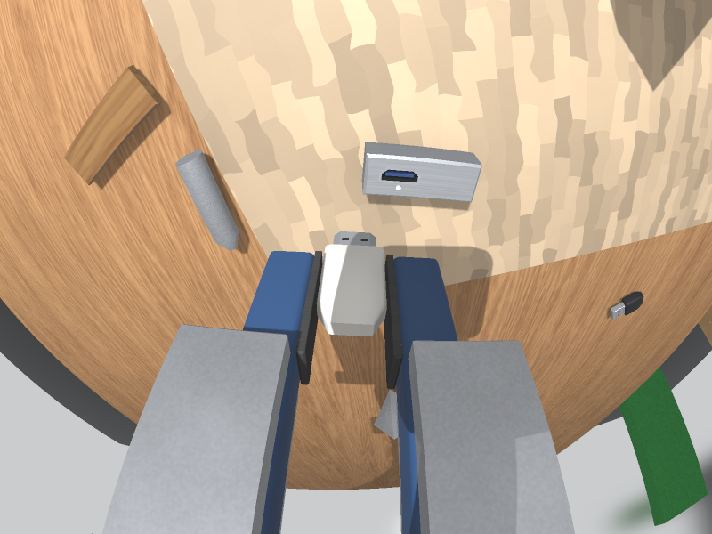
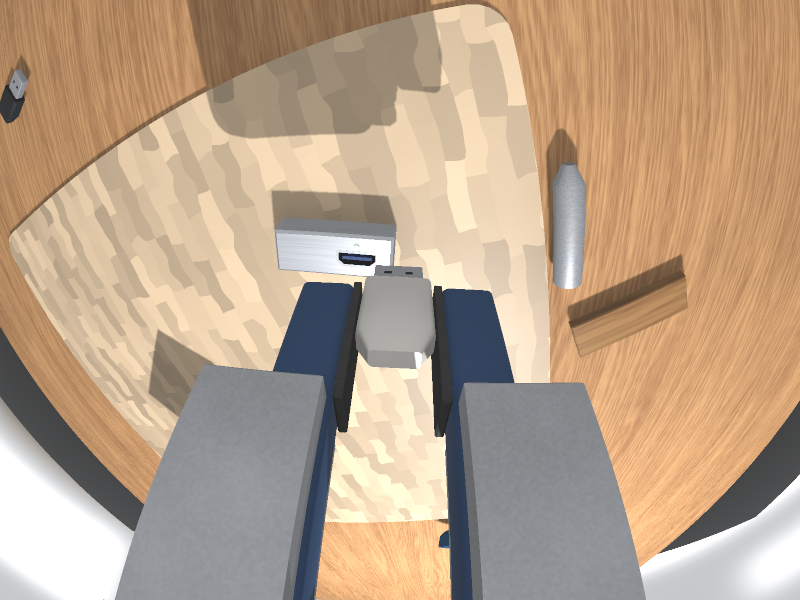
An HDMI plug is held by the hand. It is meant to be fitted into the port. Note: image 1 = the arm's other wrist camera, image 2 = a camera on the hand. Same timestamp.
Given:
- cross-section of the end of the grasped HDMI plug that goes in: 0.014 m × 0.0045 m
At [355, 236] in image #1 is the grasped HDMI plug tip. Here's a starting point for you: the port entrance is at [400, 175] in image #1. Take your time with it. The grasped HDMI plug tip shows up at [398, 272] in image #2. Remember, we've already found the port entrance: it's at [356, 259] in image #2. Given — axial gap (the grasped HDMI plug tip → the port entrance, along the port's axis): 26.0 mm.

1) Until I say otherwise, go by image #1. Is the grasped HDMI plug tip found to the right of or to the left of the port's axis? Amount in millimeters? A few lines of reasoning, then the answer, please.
Tip at [355, 236], port at [400, 175]
Gap along the axis ≈ 26.0 mm
Pushed straight in, it lands at [354, 197]
Its miss has a component of 48.3 px to the left
Scale that way ≈ 2.56 px/mm
Offset = 48.3 / 2.56 = 18.9 mm
So: left, 18.9 mm
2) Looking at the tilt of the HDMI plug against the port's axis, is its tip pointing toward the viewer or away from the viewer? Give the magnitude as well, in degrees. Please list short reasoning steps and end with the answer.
If it were straight, the HDMI plug would be seen about 38° from end-on
It's seen about 37° from end-on
Its tail end leans 38 - 37 = 1° toward the viewer, so its tip points away from the viewer
So: away, 1 deg
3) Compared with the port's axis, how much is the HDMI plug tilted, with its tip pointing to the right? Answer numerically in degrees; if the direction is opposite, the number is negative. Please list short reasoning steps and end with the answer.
Tip at [355, 236]
30 mm back along its center line: [351, 304]
If it were straight, that would be at [356, 305]
The difference has a component of 4.5 px to the left
At about 3.69 px/mm, that's 4.5 / 3.69 = 1.2 mm
Its tail end leans asin(1.2 / 30) = 2° that way, so its tip points to the right
So: +2
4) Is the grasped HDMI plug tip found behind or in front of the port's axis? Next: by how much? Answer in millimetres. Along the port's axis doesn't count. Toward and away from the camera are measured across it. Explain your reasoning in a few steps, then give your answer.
Image #1: tip at [355, 236], port at [400, 175]
Image #2: tip at [398, 272], port at [356, 259]
Let g be the gap along the axis, d the offset away from image #1's camera, and s the offset to the right in image #1
s ≈ -18.9 mm
In image #1 it looks 15.8 mm out along the axis: 0.47 g + 0.87 d + 0.13 s = 15.8
In image #2 it looks -0.6 mm out along the axis: 0.49 g - 0.76 d + 0.42 s = -0.6
Solving: g = 25.9 mm, d = 7.0 mm
So: behind, 7.0 mm
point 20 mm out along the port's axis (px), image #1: [407, 203]
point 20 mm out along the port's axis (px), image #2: [347, 286]
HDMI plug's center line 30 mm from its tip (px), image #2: [395, 335]
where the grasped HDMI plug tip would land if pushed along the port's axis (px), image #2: [403, 237]
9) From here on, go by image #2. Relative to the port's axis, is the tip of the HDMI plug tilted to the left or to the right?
left
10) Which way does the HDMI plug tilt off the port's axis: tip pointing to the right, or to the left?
left
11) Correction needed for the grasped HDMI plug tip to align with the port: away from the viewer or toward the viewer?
away
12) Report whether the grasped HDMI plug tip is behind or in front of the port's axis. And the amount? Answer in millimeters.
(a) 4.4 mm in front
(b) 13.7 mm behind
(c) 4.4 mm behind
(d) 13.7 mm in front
d
